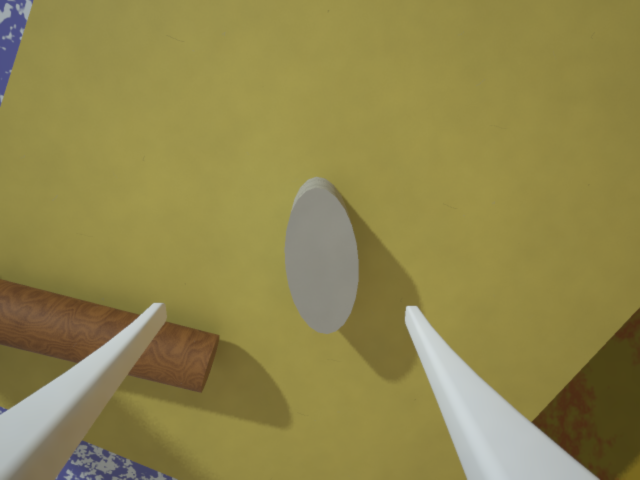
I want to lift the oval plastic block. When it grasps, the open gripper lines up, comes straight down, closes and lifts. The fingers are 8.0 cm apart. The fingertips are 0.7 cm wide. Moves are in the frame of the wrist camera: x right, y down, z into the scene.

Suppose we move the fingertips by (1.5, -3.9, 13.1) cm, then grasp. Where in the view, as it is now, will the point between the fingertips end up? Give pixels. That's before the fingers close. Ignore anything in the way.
(325, 217)

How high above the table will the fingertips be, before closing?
0.5 cm

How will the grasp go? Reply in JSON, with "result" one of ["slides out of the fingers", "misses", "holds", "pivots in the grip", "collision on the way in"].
{"result": "holds"}
